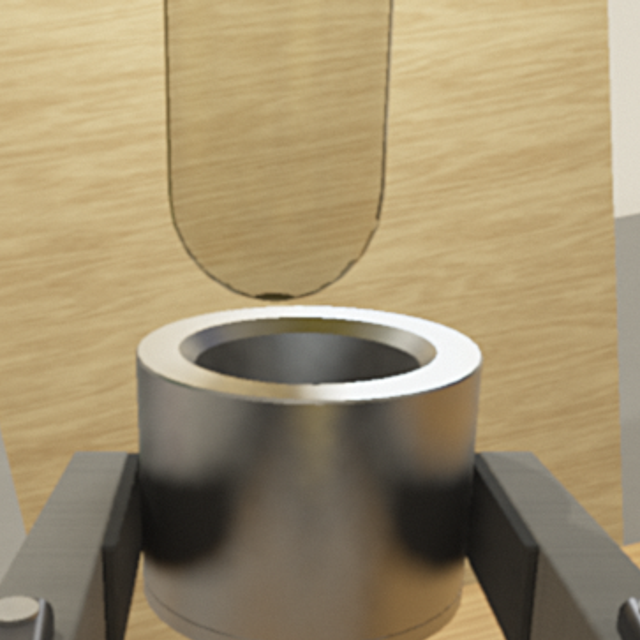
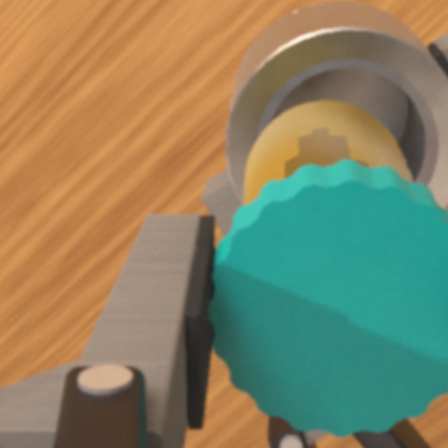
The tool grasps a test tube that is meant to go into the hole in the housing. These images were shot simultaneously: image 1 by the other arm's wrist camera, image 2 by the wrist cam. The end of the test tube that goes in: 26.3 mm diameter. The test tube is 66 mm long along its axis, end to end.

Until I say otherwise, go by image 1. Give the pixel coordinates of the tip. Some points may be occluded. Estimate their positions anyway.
(274, 297)
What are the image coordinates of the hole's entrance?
(307, 346)
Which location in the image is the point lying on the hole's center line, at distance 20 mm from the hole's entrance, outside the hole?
(311, 183)
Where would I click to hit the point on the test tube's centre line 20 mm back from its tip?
(276, 131)
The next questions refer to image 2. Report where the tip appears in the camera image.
(322, 160)
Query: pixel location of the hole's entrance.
(347, 149)
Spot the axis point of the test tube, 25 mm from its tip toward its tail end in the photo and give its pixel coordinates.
(329, 205)
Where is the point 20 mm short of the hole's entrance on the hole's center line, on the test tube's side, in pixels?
(355, 182)
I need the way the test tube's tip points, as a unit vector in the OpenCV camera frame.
[-0.01, -0.32, 0.95]
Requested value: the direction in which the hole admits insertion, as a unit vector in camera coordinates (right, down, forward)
[-0.01, -0.32, 0.95]
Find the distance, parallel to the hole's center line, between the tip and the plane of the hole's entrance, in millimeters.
5.8 mm
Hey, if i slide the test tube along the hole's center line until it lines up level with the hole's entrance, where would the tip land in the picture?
(320, 151)
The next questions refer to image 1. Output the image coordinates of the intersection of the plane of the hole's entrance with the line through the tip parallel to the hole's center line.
(273, 342)
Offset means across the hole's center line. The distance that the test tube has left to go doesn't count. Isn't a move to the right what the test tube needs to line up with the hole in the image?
Yes
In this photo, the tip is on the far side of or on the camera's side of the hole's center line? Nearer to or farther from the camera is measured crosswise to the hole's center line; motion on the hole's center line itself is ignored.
far side
